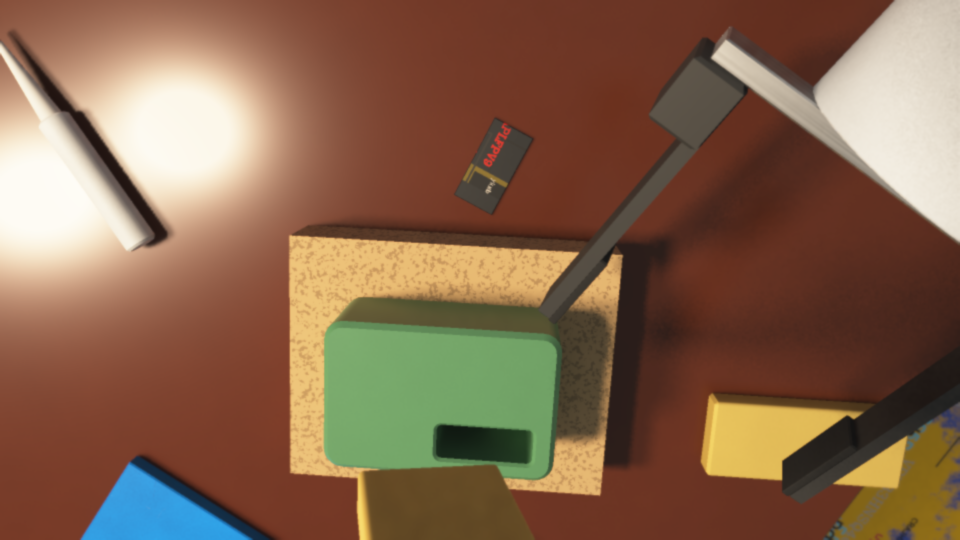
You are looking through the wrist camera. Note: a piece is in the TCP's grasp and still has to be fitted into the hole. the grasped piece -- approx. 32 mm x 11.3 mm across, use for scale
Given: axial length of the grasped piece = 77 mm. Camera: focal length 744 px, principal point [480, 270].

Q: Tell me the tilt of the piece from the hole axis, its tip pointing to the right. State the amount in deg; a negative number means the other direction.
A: -14
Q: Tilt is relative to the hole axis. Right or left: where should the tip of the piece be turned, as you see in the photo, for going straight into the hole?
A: right
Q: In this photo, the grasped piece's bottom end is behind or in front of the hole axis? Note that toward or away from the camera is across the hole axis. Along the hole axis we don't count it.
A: In front
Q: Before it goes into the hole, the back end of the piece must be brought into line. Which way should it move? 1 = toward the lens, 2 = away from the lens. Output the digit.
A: 2
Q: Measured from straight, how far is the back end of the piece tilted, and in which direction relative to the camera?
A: 4°, toward the camera
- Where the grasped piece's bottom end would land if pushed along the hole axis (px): [457, 369]
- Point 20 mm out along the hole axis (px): [481, 473]
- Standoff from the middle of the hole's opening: 79.1 mm
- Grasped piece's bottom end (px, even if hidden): [428, 488]
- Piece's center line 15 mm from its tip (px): [438, 521]
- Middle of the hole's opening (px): [484, 445]
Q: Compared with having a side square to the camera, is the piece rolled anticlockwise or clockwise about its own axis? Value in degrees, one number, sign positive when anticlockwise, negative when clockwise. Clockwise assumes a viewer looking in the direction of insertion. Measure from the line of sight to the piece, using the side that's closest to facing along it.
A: -17
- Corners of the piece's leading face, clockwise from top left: [363, 473], [492, 466], [490, 502], [362, 509]
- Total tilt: 15 degrees
